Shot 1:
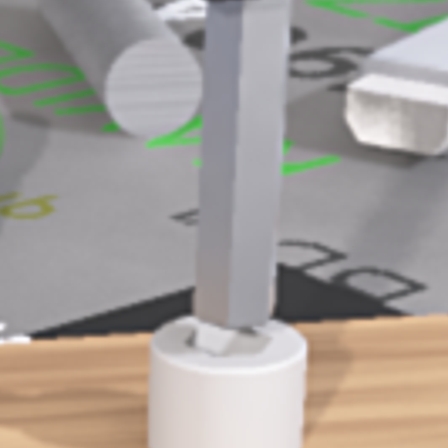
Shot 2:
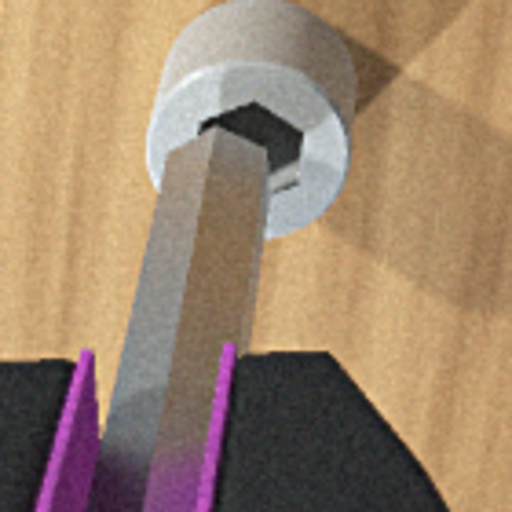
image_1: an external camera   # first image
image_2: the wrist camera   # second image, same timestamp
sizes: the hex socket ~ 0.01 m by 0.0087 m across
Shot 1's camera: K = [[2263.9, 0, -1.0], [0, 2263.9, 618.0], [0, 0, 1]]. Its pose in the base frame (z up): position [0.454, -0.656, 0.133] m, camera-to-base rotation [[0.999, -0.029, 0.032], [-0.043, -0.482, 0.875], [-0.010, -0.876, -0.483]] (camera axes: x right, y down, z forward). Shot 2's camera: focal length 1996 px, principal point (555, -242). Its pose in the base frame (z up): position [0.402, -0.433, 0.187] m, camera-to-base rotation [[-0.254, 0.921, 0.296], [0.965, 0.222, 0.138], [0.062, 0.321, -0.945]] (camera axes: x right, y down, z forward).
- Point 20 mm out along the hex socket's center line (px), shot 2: (225, 292)

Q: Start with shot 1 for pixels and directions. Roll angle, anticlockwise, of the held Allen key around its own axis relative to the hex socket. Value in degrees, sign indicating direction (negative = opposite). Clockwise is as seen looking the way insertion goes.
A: 9

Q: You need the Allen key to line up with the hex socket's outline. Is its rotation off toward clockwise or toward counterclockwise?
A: It's off toward counterclockwise.
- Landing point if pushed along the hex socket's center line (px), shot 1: (232, 347)
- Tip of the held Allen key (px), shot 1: (233, 317)
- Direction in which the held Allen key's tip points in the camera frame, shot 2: [-0.06, -0.33, 0.94]
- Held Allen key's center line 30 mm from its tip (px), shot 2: (177, 408)
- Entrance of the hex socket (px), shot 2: (248, 154)

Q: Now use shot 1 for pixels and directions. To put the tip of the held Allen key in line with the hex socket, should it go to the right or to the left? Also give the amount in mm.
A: 0 mm

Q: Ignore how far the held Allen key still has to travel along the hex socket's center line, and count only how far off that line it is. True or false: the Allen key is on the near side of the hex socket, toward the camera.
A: True
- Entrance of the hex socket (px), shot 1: (228, 340)
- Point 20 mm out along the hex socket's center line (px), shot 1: (235, 160)
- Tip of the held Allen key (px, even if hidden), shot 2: (219, 172)
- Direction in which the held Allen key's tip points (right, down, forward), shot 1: [0.00, 0.88, 0.48]
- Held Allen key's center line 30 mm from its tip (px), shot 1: (247, 35)
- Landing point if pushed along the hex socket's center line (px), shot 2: (223, 150)
